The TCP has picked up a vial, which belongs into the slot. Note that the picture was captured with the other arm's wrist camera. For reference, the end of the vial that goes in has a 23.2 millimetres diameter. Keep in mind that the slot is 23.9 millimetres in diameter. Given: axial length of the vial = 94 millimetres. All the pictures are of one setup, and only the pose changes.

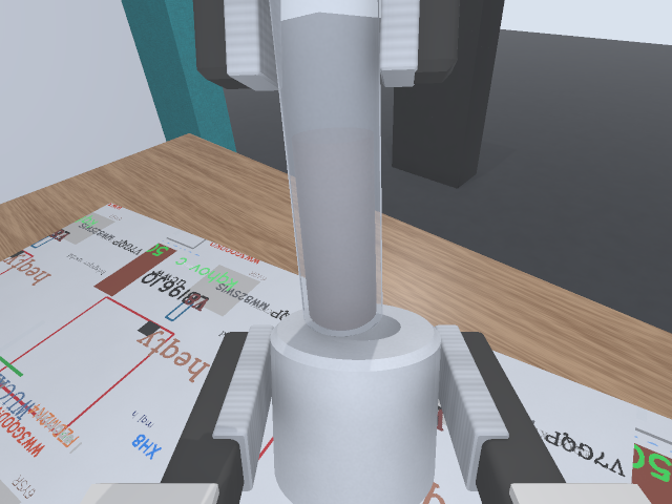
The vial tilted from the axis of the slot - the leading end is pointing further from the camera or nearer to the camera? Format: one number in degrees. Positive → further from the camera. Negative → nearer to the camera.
15
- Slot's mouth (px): x=360, y=324
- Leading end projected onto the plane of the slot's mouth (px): x=343, y=326
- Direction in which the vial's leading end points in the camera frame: [0.05, 0.90, 0.44]
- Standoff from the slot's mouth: 3.7 mm

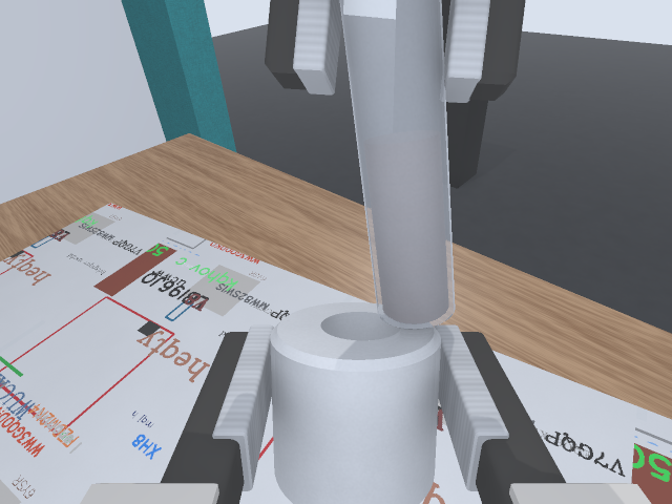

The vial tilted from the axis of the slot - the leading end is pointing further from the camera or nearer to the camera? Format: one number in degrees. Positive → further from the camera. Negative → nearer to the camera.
12
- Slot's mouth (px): x=360, y=324
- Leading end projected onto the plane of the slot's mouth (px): x=415, y=321
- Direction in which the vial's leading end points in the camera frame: [0.14, 0.92, 0.37]
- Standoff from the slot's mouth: 3.4 mm

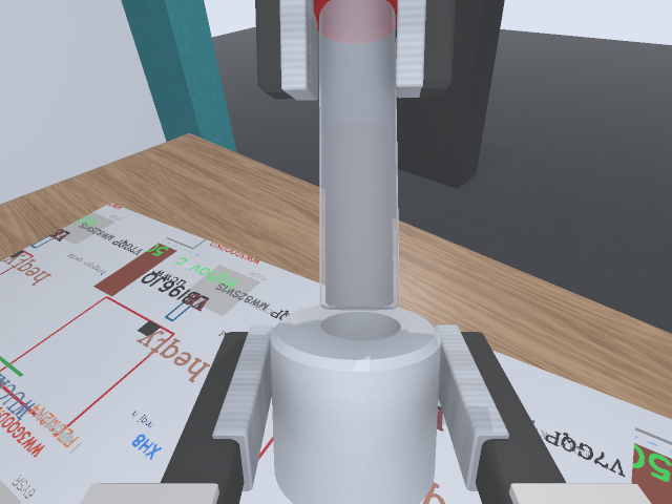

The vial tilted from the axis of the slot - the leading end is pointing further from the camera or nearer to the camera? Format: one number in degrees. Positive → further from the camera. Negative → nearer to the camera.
-15
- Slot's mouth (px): x=360, y=324
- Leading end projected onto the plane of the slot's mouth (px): x=359, y=327
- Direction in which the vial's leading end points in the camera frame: [0.00, 1.00, -0.08]
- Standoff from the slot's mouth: 6.0 mm

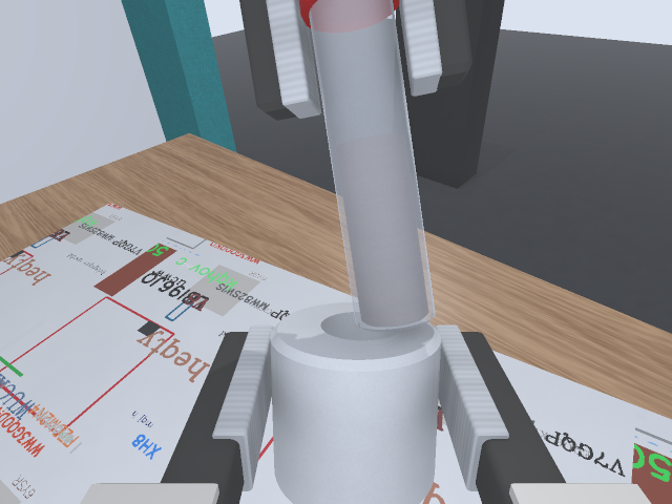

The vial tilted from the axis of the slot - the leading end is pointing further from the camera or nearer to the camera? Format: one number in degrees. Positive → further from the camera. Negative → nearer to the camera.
-5
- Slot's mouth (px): x=360, y=324
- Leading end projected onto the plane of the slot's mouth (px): x=395, y=327
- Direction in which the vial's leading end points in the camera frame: [0.15, 0.99, 0.08]
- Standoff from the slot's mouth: 2.1 mm
